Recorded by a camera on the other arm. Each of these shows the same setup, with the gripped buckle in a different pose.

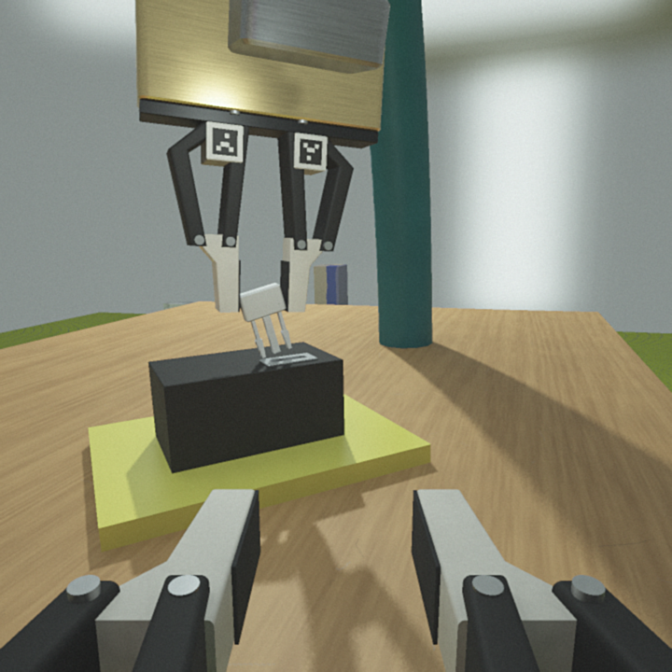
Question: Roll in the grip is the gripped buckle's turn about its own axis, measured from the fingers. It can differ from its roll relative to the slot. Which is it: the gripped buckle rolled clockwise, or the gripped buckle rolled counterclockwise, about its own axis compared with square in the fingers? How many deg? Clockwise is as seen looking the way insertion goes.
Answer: 0°

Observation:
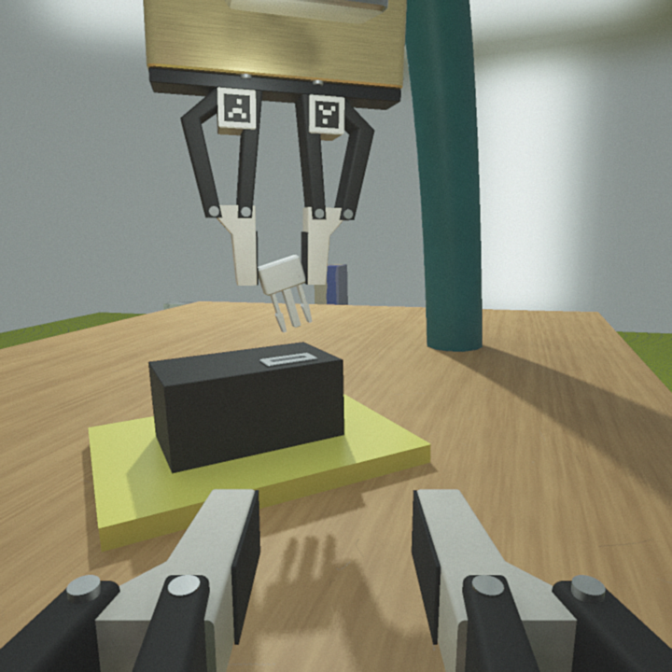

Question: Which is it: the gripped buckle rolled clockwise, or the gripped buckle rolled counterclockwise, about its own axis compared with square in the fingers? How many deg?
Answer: 10° counterclockwise

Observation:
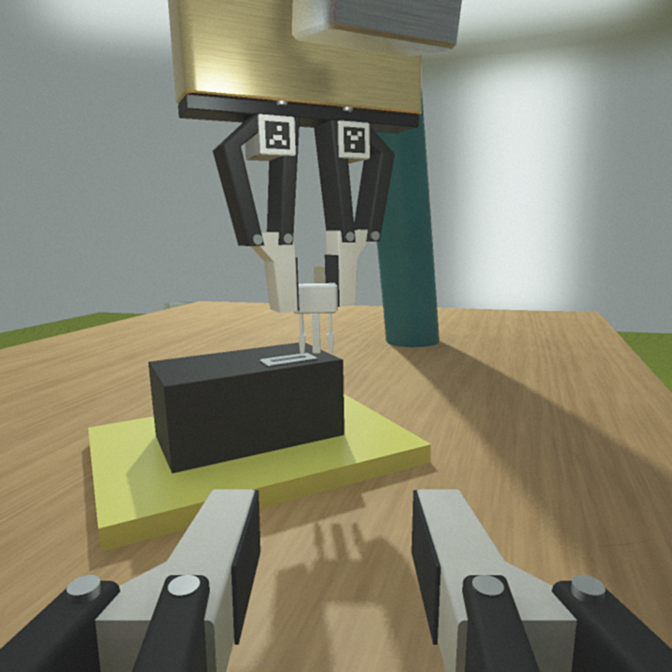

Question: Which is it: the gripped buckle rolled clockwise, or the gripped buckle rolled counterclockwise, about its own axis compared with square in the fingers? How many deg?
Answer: 30° clockwise

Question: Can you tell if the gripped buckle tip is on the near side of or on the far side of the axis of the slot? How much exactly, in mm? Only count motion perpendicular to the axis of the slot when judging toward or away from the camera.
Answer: 8 mm to the near side

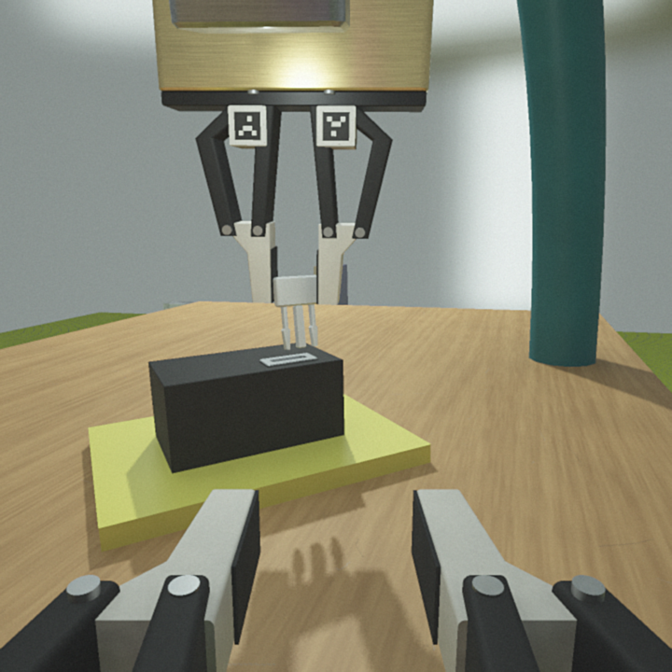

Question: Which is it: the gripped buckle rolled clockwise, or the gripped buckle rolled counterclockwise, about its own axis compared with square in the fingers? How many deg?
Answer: 31° counterclockwise

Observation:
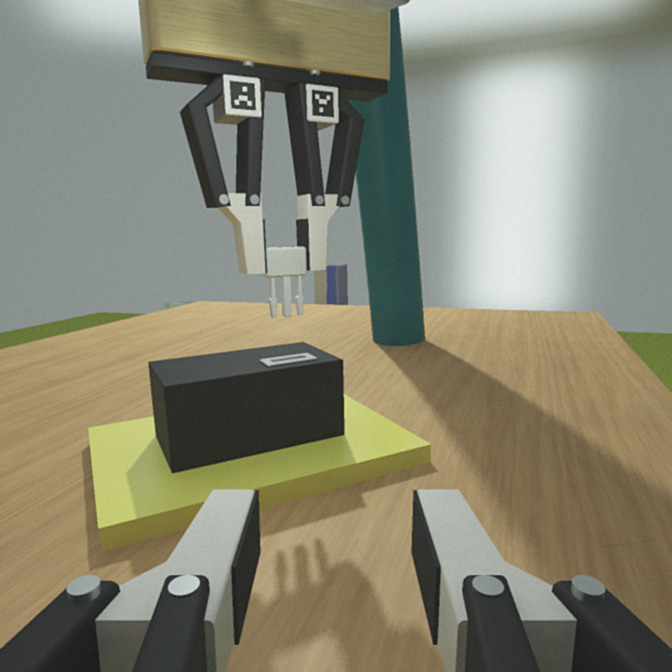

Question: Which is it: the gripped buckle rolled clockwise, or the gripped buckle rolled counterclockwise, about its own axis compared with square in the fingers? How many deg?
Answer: 0°

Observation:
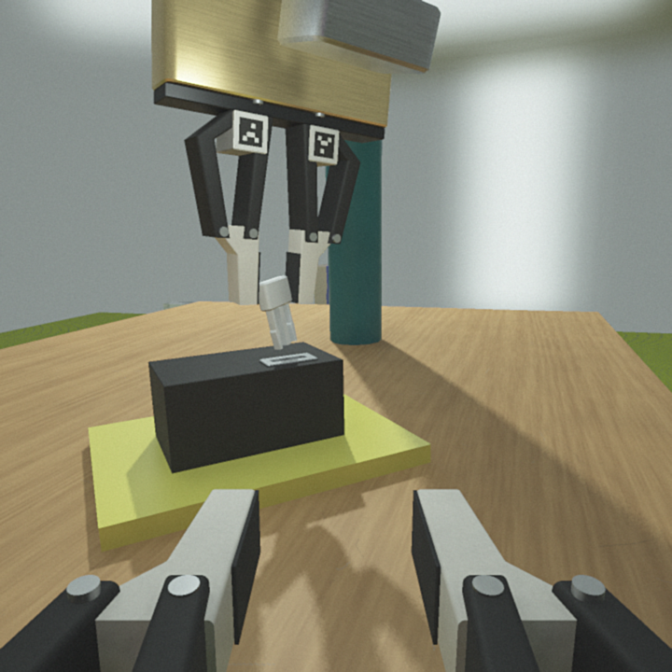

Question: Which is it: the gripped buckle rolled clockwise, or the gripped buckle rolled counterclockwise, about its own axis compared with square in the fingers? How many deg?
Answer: 29° counterclockwise

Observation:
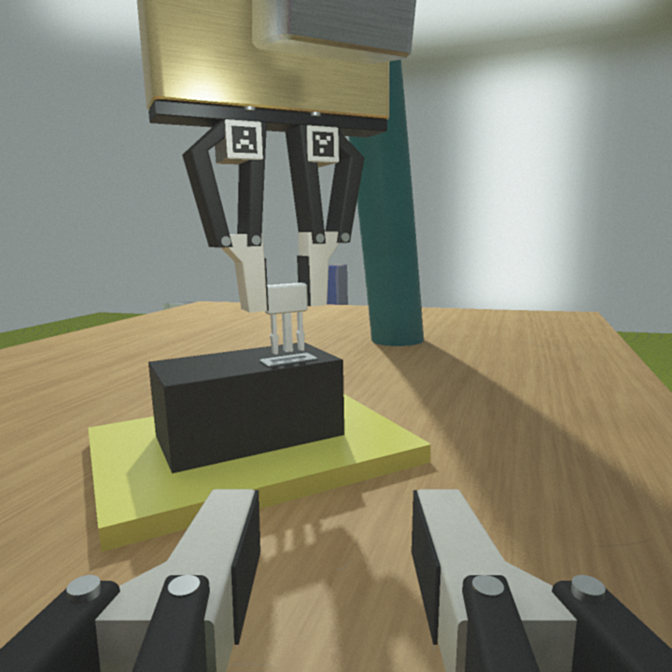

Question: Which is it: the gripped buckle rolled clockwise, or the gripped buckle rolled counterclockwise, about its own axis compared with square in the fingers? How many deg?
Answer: 0°

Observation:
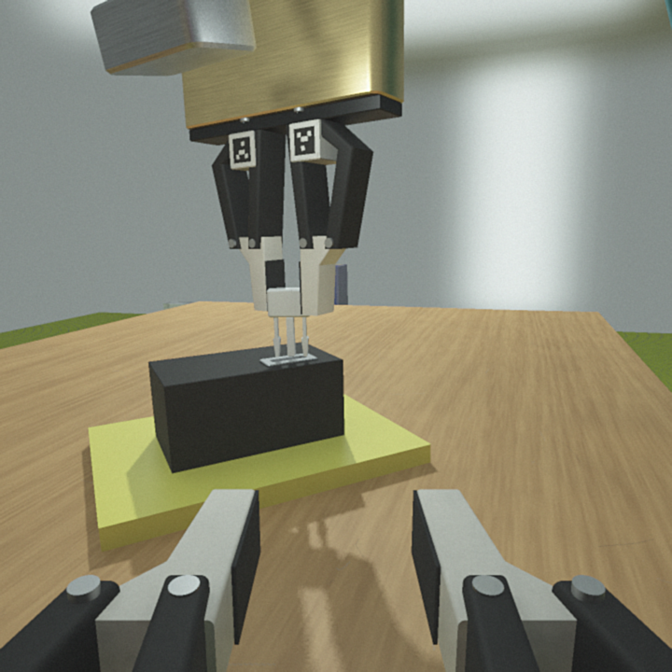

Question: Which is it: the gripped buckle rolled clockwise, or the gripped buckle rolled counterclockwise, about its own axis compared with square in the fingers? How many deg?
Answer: 31° counterclockwise
